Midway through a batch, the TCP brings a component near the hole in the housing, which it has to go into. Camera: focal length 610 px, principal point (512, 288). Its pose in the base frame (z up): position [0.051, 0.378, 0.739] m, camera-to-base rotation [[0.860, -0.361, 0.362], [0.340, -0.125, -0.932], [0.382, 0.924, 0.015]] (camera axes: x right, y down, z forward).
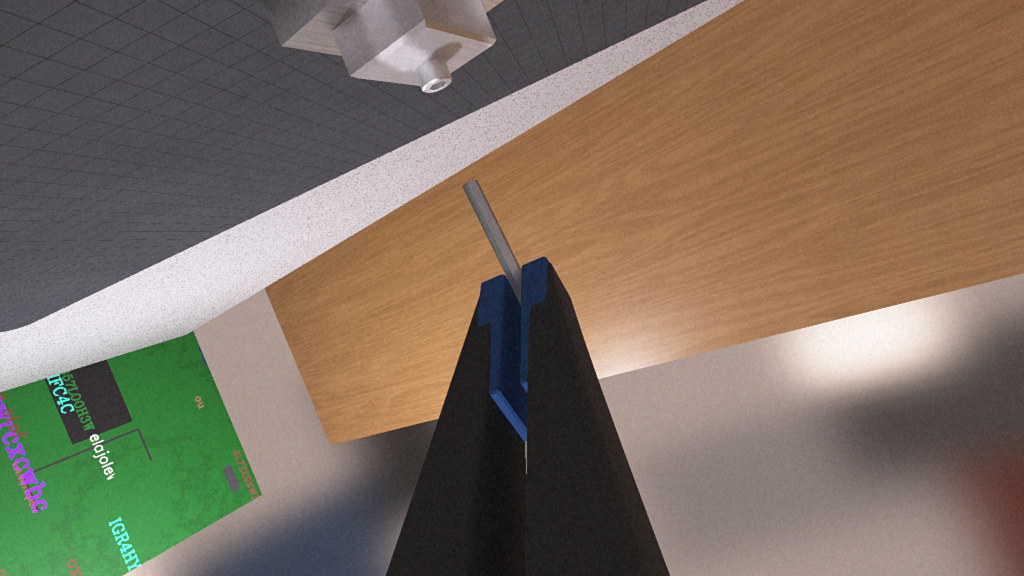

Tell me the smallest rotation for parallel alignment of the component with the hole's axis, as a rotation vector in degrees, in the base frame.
[4, -3, 0]
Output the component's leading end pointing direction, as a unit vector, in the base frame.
[-0.05, -0.06, -1.00]
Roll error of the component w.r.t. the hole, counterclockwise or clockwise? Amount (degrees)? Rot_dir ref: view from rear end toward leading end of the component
Unclear from this view: somewhere between 38° clockwise and 10° clockwise. I'd look again from closer, or from another side.
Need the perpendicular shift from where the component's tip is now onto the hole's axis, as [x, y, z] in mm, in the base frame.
[3.1, -2.6, 0.0]
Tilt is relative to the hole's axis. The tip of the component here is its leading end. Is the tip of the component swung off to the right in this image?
No.
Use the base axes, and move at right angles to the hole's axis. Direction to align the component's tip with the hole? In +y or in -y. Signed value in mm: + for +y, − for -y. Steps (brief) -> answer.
Move right ≈ 2.0 mm, along [0.93, 0.37, 0.00]
Move away from the camera ≈ 3.5 mm, along [0.37, -0.93, 0.00]
y: 2.0 × 0.37 + 3.5 × -0.93 = -2.5 mm
So: -2.5
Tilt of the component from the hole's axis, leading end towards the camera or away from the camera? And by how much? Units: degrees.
2° away
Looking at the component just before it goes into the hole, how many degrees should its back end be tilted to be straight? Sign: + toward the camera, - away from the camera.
-2°
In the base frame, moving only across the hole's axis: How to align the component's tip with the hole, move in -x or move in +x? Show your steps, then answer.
Move right ≈ 2.0 mm, along [0.93, 0.37, 0.00]
Move away from the camera ≈ 3.5 mm, along [0.37, -0.93, 0.00]
x: 2.0 × 0.93 + 3.5 × 0.37 = 3.2 mm
So: +x
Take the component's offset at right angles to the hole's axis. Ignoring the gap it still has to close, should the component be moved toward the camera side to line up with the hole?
No
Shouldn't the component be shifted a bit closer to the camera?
No
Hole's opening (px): (437, 85)
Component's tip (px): (469, 182)
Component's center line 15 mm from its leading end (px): (495, 235)
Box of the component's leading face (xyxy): [462, 178, 476, 186]
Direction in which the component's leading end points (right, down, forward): [-0.44, -0.90, 0.03]
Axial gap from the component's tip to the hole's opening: 26.8 mm
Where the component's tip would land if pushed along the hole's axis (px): (428, 84)
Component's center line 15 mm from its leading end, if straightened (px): (492, 237)
